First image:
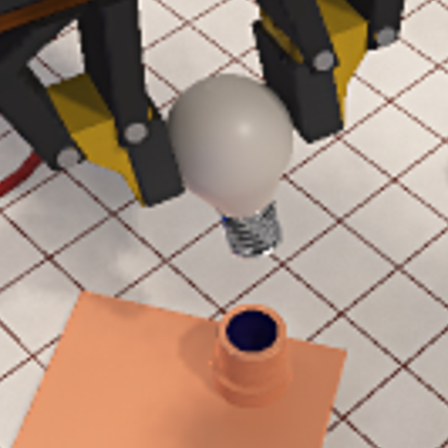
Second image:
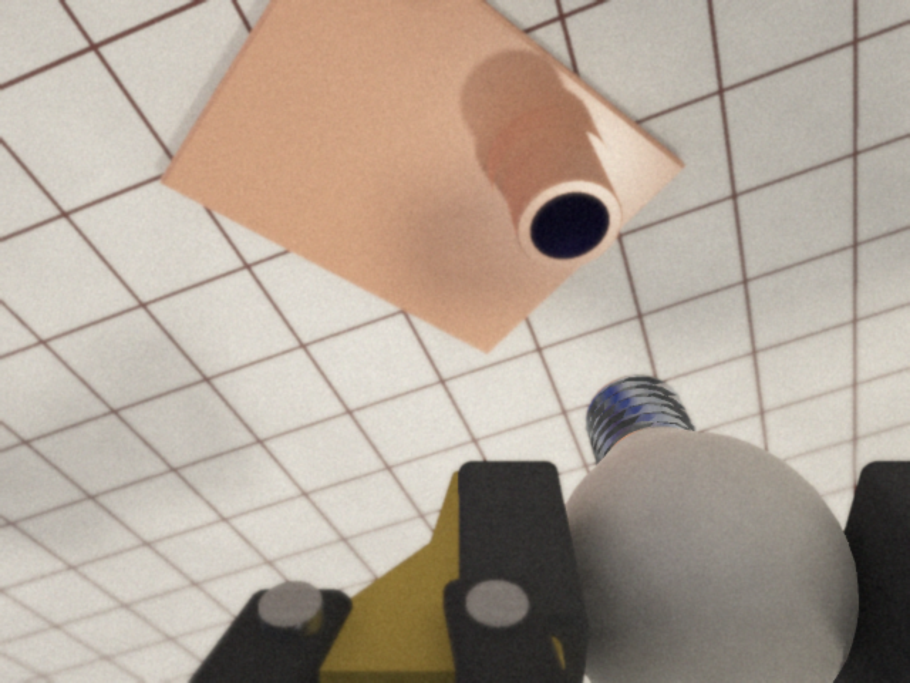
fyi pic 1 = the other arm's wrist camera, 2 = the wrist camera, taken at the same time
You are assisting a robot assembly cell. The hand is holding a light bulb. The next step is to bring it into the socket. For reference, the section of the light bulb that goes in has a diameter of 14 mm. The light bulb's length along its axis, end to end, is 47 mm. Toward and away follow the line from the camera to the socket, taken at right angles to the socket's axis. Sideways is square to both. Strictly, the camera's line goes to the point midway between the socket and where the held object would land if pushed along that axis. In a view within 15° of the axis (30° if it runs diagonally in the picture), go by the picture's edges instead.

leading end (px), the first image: [255, 242]
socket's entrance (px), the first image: [252, 331]
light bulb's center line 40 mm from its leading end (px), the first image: [220, 109]
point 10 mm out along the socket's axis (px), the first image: [252, 310]
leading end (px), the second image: [633, 415]
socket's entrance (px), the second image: [569, 226]
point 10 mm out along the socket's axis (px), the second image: [582, 260]
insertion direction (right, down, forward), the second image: [-0.11, -0.68, 0.73]
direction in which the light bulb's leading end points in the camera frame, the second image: [0.00, -0.45, 0.89]
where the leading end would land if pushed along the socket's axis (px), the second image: [567, 235]
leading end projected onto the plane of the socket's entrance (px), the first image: [254, 336]
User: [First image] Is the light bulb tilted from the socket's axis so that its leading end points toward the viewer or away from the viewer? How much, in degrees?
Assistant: toward, 12.6 degrees
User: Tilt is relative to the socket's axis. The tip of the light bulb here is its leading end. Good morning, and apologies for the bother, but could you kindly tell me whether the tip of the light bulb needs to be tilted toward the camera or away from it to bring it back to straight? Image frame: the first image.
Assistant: Away
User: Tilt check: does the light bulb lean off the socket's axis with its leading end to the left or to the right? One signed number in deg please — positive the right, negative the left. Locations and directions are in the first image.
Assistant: 11.9
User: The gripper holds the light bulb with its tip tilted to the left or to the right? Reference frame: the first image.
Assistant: The tip is tilted to the right.
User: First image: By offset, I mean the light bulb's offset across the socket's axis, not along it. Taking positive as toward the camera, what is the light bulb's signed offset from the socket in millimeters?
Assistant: +2 mm
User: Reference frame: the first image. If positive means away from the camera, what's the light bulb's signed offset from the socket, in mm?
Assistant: -2 mm
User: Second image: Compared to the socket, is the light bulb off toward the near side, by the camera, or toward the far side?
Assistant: Toward the far side, 2 mm.
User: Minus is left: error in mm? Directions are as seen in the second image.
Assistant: -1 mm
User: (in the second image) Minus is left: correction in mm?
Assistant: 1 mm
